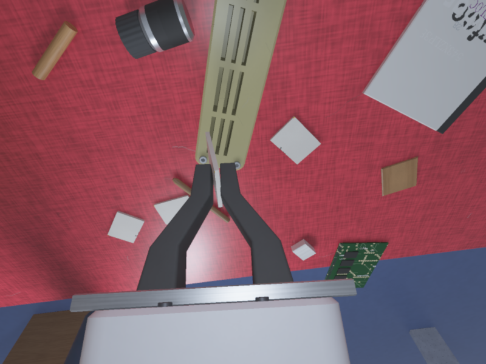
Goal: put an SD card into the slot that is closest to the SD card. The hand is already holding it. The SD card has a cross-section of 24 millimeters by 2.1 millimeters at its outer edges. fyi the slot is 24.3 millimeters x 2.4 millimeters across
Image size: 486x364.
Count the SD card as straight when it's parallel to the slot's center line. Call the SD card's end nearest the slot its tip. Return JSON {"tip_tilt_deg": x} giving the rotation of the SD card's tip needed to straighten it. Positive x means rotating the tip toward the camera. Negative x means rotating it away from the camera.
{"tip_tilt_deg": -7}
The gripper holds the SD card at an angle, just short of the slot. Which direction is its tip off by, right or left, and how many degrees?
Left, 11 degrees
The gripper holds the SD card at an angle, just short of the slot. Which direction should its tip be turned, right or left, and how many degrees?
Right, 11 degrees
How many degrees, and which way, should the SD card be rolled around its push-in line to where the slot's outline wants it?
14° clockwise.
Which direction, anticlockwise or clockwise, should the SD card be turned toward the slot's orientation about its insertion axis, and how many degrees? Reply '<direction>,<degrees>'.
clockwise,14
